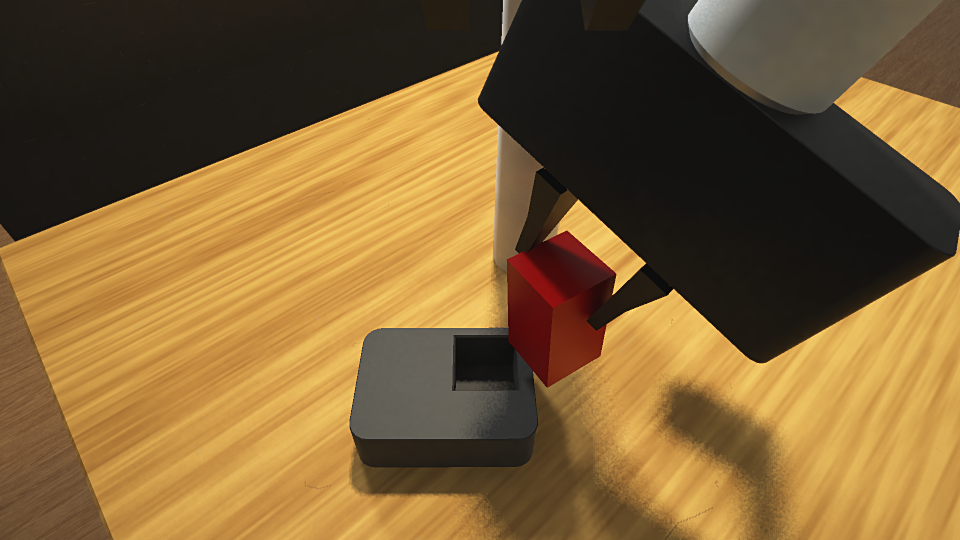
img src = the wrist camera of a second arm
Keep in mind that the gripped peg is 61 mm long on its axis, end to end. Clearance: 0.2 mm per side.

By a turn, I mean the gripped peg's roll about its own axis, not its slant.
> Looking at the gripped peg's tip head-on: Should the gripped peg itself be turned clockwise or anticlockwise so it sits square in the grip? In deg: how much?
clockwise, 14°
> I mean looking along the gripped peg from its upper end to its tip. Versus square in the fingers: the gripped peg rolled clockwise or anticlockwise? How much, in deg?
clockwise, 14°
